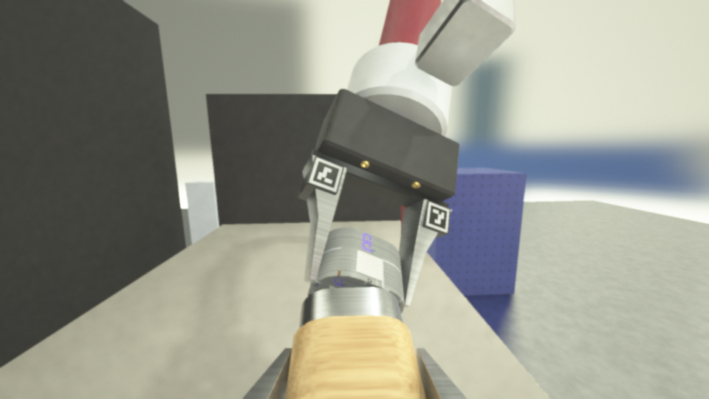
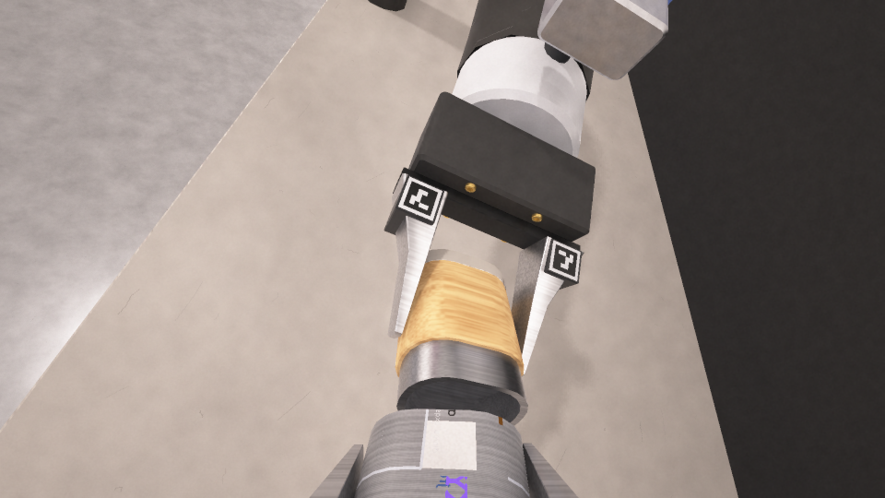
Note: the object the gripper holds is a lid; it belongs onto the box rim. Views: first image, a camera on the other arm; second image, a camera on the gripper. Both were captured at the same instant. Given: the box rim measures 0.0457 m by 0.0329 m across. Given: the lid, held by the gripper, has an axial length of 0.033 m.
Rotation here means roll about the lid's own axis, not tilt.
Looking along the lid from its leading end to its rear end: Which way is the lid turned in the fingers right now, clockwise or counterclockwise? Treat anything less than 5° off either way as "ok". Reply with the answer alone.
ok
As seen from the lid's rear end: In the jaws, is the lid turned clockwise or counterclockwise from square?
Counterclockwise
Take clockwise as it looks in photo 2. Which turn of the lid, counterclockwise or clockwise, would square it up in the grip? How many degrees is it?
Clockwise, 3°
